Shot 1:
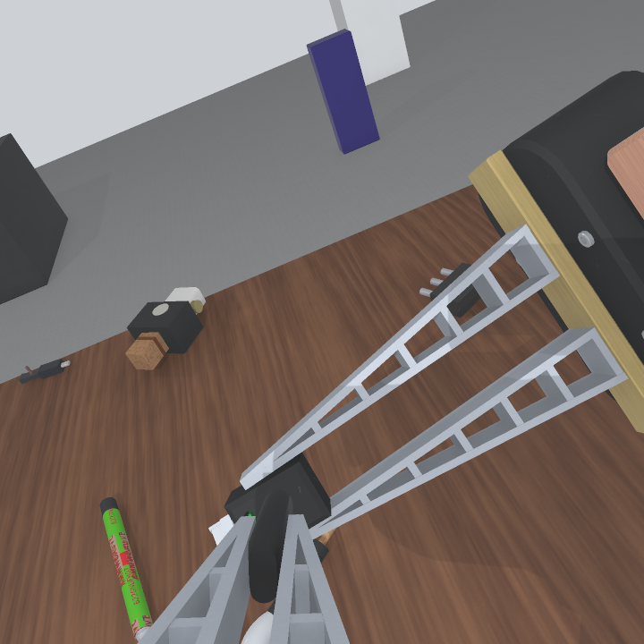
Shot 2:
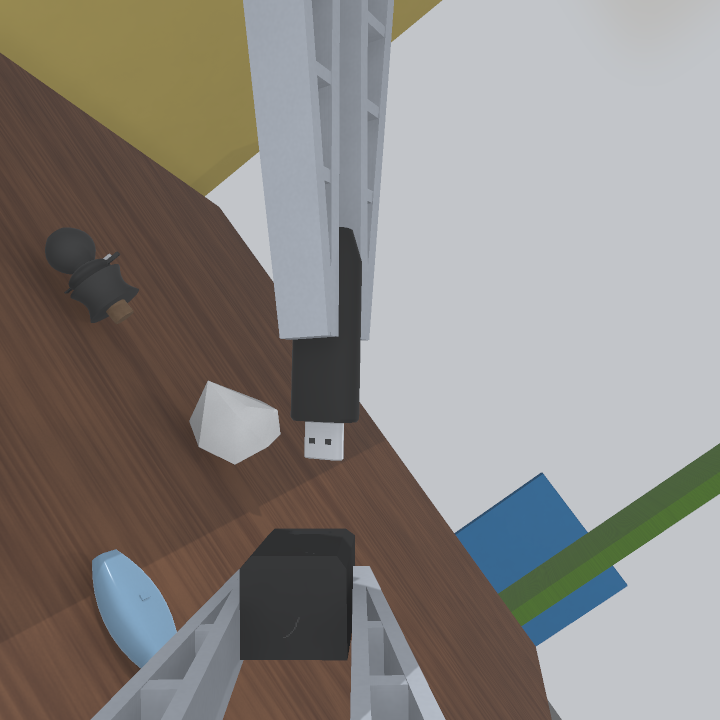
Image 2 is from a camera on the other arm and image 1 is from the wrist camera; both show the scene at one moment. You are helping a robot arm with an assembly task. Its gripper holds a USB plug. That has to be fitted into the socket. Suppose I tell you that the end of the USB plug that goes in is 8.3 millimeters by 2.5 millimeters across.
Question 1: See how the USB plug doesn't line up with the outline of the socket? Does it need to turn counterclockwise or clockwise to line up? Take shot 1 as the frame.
counterclockwise
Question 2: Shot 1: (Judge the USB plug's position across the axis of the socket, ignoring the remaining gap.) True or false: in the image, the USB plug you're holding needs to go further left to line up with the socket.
True
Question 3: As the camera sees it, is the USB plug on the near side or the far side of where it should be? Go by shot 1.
the near side
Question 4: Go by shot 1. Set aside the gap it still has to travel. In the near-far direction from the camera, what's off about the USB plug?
It's too near the camera.
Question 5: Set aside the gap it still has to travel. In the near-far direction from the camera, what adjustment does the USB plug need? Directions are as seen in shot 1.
Move it farther from the camera.
